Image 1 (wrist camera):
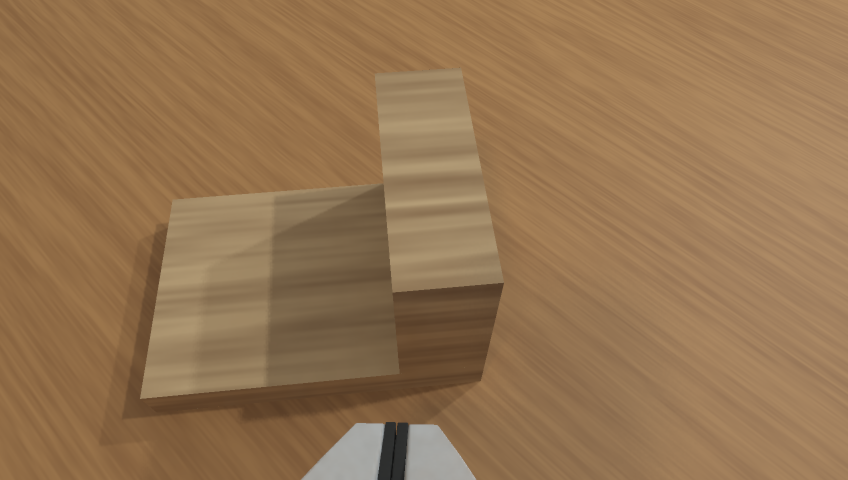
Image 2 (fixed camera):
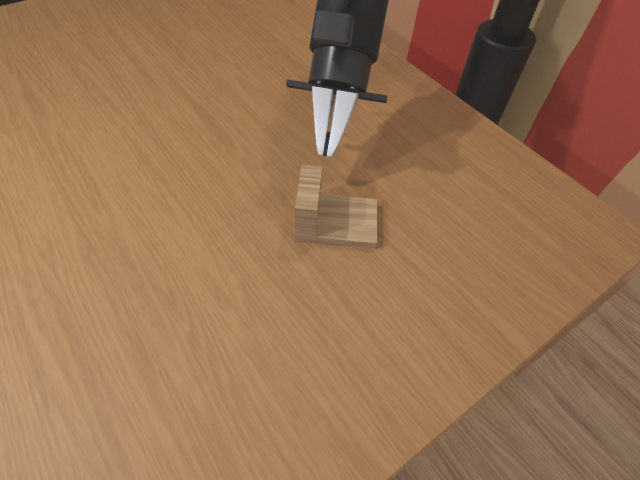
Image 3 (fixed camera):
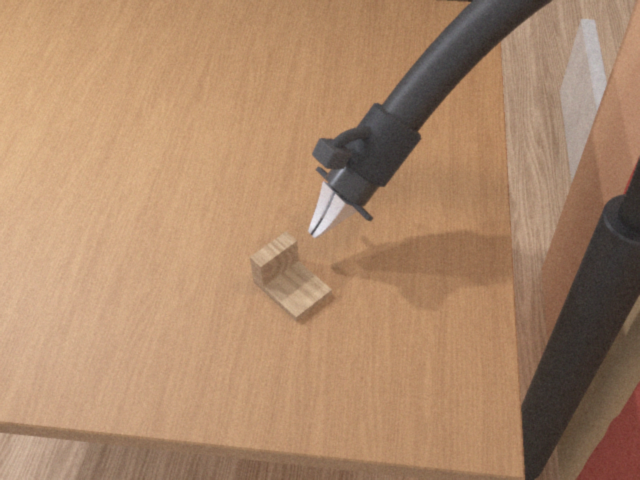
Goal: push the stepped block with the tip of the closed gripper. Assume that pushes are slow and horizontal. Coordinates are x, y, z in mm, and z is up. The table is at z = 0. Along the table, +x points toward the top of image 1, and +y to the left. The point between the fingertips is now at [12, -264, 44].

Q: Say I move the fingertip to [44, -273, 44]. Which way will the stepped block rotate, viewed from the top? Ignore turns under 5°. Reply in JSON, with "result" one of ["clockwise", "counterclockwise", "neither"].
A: {"result": "counterclockwise"}

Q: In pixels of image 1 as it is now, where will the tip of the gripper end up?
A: [448, 273]

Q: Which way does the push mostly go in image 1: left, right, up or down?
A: up

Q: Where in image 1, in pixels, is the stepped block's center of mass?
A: [369, 255]

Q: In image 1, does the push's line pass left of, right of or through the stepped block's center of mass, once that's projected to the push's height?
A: Right of it

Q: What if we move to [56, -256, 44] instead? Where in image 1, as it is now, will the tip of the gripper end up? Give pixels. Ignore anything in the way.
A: [366, 224]

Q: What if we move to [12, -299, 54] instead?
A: [621, 418]

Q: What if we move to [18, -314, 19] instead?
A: [639, 437]

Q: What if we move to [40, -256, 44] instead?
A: [363, 292]

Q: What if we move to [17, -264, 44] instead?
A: [397, 408]

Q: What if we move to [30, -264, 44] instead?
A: [399, 341]
